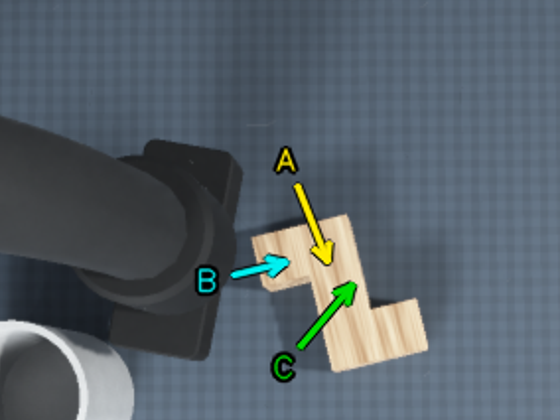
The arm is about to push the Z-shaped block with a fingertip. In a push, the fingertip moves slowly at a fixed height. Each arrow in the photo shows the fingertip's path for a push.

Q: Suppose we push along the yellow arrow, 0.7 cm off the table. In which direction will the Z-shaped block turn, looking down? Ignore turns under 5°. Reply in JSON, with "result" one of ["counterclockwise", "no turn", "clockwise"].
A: {"result": "no turn"}
